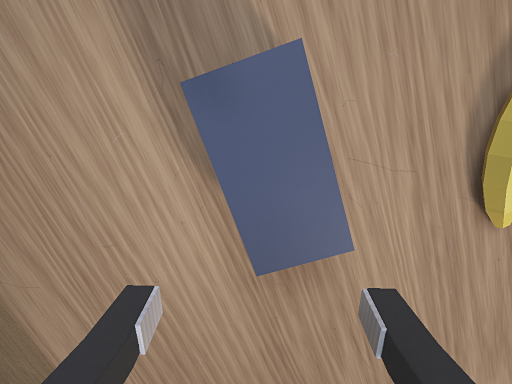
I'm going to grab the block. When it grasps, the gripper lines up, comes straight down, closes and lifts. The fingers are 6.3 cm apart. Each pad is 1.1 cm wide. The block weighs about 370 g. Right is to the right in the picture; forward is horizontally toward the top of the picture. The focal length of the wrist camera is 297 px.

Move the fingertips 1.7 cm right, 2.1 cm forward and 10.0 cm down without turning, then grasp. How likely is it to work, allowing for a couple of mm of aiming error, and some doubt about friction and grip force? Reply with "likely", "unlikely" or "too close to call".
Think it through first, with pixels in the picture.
Open fingertips: [237, 157] and [342, 157]
Their height above the table: 3.2 cm
Way in: a finger hits the block at [231, 185].
Answer: unlikely

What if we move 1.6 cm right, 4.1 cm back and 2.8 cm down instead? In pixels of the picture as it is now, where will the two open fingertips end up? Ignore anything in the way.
[225, 328] and [364, 330]

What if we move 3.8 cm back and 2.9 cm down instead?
[191, 322] and [329, 324]

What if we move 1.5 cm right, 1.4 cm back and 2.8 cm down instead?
[220, 280] and [370, 282]

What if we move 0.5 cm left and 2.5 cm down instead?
[169, 255] and [328, 257]
